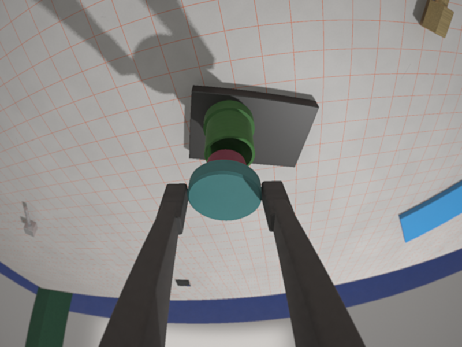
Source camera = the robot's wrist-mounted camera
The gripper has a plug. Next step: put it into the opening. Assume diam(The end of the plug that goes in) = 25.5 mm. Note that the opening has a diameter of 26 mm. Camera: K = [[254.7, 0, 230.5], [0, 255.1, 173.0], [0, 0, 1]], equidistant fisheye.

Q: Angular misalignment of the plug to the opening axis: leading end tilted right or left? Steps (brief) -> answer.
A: Leading end at [226, 164]
20 mm back along its center line: [224, 192]
If it were straight, that would be at [226, 193]
The difference has a component of 2.0 px left
At about 2.05 px/mm, that's 2.0 / 2.05 = 1.0 mm
Its back end leans asin(1.0 / 20) = 3° that way, so its leading end points right
Final answer: right
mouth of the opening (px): [229, 155]
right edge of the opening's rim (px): [252, 155]
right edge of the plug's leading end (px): [245, 164]
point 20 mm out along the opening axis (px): [230, 182]
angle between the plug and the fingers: 15°
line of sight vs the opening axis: 43°
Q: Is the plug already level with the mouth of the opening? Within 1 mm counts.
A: no
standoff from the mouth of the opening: 8.5 mm
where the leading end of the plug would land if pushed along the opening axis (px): [226, 154]
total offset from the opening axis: 2.4 mm
